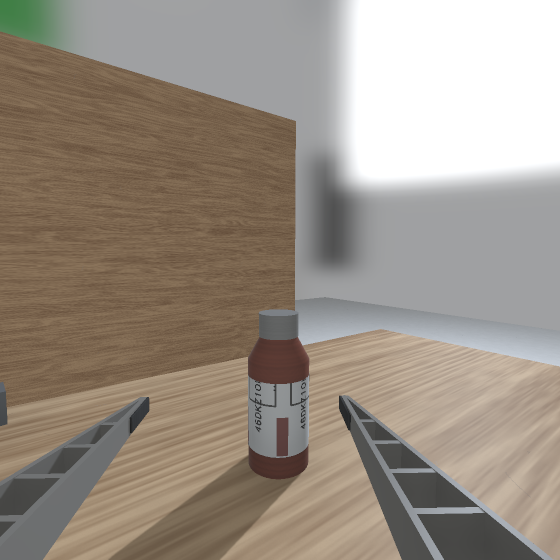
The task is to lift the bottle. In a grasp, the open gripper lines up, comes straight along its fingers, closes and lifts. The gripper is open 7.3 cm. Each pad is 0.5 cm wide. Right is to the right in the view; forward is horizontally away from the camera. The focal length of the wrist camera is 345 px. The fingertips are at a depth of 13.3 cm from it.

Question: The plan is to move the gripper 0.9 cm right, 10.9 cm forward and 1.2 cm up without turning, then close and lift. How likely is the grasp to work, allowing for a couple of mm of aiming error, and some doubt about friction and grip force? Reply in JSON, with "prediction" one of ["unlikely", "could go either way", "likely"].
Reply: {"prediction": "likely"}

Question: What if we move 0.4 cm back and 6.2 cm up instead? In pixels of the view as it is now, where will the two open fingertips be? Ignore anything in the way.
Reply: [140, 241] and [343, 242]

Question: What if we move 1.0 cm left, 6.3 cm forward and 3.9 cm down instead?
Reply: [175, 421] and [301, 419]

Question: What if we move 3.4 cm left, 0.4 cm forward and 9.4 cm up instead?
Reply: [56, 154] and [252, 156]

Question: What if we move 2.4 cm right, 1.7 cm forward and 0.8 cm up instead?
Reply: [220, 367] and [388, 366]

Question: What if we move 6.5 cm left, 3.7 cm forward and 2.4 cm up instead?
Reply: [43, 322] and [195, 321]

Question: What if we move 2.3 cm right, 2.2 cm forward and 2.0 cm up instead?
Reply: [218, 337] and [382, 336]

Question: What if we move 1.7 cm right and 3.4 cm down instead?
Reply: [195, 488] and [380, 485]

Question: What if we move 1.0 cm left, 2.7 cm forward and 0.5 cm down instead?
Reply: [149, 388] and [307, 386]
